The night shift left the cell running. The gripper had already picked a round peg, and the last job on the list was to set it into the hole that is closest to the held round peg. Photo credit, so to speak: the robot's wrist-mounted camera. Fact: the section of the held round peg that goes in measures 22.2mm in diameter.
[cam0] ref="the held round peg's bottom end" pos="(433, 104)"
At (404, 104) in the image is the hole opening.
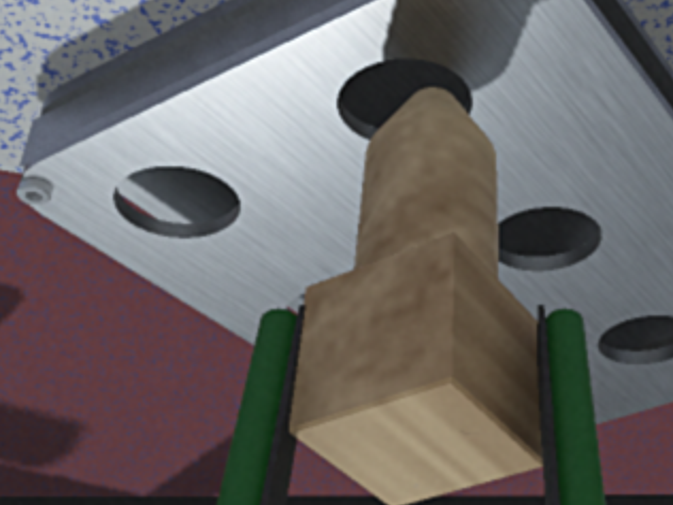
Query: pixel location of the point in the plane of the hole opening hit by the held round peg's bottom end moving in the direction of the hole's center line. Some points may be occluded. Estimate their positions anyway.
(432, 95)

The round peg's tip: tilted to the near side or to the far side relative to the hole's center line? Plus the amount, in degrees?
far side, 5°

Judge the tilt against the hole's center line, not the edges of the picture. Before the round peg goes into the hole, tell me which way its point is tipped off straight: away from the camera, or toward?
Away

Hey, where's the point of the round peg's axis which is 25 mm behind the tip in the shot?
(428, 213)

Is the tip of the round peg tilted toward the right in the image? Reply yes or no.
yes

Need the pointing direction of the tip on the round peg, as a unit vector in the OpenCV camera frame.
[0.00, -0.67, 0.74]

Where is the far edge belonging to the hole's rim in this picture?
(406, 146)

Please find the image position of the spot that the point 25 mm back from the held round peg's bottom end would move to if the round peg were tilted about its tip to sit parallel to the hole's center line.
(436, 221)

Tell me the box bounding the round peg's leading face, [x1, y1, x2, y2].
[410, 87, 455, 119]

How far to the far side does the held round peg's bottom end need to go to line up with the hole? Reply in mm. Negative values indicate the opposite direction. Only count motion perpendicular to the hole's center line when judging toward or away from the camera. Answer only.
2.4

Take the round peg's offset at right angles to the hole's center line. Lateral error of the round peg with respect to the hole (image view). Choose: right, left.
Right

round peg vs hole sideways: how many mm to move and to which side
5.1 mm, left
